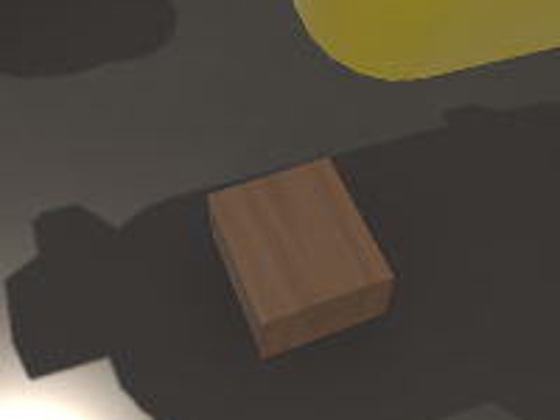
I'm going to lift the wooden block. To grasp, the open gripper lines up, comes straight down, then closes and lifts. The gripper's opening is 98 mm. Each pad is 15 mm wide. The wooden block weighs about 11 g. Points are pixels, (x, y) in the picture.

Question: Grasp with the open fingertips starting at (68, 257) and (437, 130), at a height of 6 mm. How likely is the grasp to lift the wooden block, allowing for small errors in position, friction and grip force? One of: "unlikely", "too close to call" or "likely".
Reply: too close to call
